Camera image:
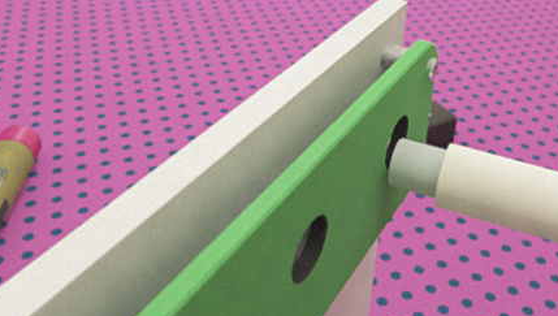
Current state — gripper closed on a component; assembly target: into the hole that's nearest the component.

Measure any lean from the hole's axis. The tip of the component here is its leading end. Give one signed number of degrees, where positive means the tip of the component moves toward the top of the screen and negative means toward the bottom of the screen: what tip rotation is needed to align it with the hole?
4
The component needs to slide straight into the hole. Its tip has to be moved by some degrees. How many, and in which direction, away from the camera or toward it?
5 degrees, away from the camera.
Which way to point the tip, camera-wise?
Away from the camera.
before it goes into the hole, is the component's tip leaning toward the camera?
yes
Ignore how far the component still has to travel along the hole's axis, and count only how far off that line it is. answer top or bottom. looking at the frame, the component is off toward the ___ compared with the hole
bottom
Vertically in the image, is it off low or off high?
Low
